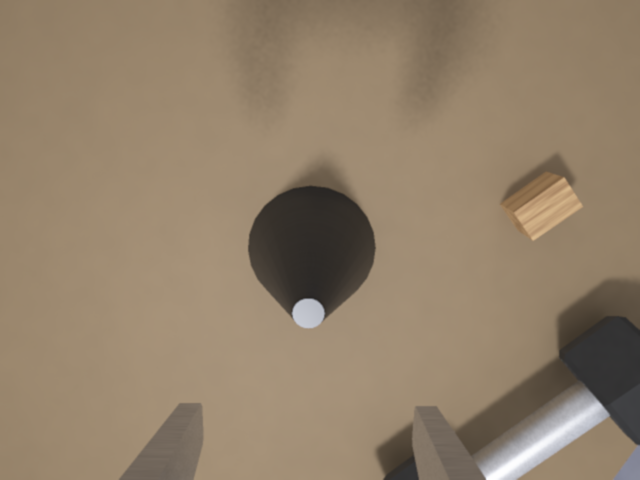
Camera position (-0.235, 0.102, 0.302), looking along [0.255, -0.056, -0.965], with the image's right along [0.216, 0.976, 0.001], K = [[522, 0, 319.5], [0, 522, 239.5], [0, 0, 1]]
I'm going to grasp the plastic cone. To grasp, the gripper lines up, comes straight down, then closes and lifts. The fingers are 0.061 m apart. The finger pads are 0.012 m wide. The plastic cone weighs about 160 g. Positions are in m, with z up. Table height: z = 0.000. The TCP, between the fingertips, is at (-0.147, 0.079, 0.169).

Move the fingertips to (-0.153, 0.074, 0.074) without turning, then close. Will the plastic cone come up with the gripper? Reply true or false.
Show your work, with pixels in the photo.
Open fingertips: (232, 289) and (363, 291)
Their height above the table: 0.074 m
Way in: clear.
The fingers overlap it by 0.024 m from their tips.
Width at the pads: 0.028 m
Once gripped, the pads press on it about 20° from head-on.
Weight: about 160 g
Center of mass: (311, 263), 0.002 m horizontally from the middle of where it's gripped
The pads can hold that.
Answer: true
